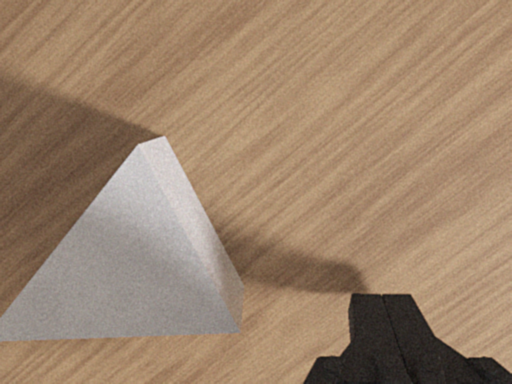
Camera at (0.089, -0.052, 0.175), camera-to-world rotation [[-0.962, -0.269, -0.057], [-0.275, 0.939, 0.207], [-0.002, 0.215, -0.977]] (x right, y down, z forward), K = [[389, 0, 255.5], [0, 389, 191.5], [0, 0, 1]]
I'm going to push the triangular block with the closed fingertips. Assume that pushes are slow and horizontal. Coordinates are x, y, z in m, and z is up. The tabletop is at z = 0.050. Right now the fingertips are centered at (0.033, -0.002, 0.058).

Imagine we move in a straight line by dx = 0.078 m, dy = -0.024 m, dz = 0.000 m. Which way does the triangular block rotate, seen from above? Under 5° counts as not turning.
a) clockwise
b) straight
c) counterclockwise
c
